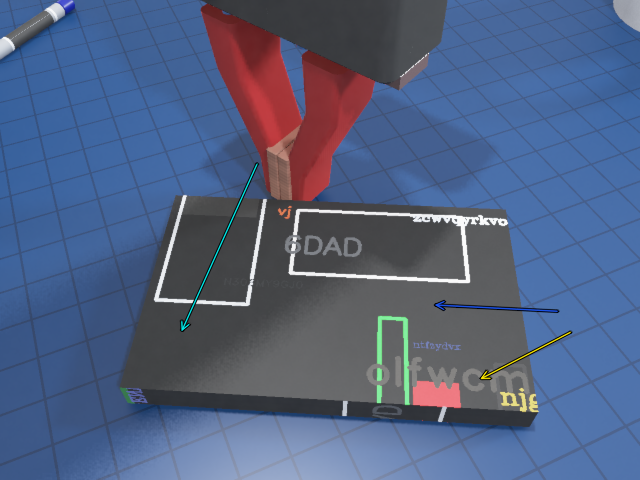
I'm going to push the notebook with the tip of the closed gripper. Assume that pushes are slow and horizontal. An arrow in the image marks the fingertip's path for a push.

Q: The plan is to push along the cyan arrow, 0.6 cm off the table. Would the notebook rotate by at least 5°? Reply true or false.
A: true
